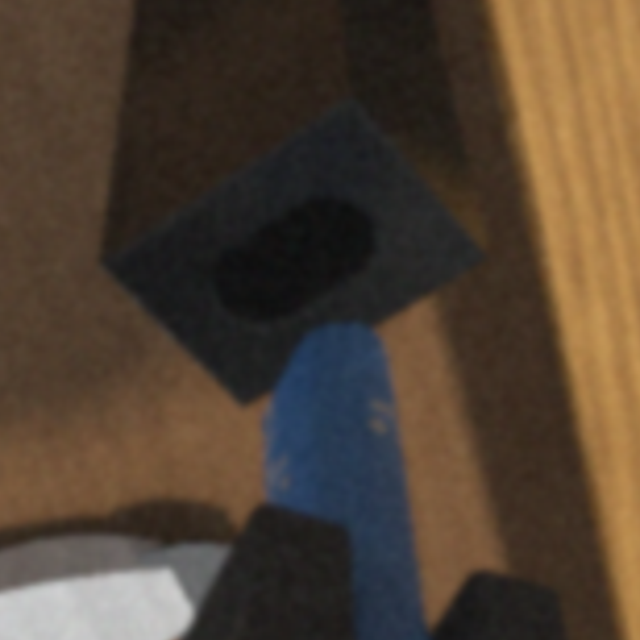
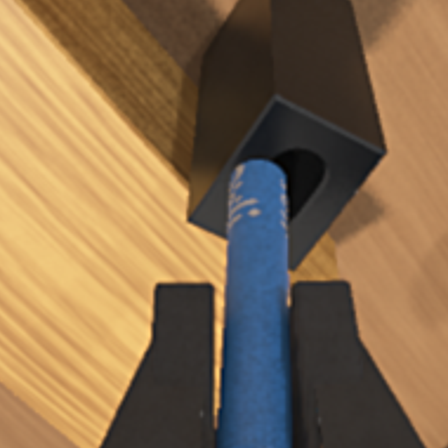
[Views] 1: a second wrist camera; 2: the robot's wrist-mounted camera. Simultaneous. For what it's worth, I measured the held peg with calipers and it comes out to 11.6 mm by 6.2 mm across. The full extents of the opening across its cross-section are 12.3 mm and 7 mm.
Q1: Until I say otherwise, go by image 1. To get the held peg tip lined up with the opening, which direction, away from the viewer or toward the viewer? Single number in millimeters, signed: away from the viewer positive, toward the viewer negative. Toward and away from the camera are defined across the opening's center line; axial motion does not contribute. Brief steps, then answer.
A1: Image 1: tip at (325, 387), opening at (294, 265)
Image 2: tip at (257, 200), opening at (285, 190)
Let g be the gap along the axis, d the offset away from image 1's camera, and s the offset to the right in image 1
s ≈ 1.6 mm
In image 1 it looks 8.2 mm out along the axis: 0.56 g + 0.83 d - 0.01 s = 8.2
In image 2 it looks 1.0 mm out along the axis: 0.56 g - 0.77 d + 0.3 s = 1.0
Solving: g = 7.5 mm, d = 4.8 mm
Answer: -4.8
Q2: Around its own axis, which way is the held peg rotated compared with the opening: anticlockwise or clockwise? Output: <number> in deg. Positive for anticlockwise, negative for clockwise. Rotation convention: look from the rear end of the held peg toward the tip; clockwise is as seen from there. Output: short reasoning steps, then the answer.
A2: Across its tip, its midline runs from (287, 376) to (362, 399)
Matched to the opening, that would run from (300, 362) to (349, 412)
So it's rolled about 30° anticlockwise
Answer: 30
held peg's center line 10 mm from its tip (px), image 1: (333, 487)
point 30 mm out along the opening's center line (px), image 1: (308, 575)
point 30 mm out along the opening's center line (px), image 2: (293, 360)
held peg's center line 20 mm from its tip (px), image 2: (255, 316)
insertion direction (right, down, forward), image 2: [0.04, -0.38, 0.92]
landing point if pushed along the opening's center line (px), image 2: (256, 165)
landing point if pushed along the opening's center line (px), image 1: (320, 321)
